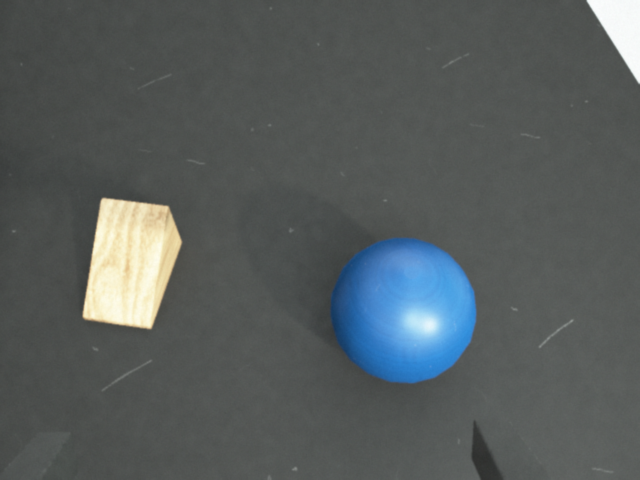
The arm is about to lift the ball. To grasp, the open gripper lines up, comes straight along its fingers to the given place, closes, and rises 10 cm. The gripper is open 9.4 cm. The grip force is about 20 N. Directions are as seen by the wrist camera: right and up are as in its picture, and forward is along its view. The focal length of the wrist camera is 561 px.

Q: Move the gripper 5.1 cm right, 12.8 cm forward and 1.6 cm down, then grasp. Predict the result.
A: A finger catches its edge, and pushes it aside.
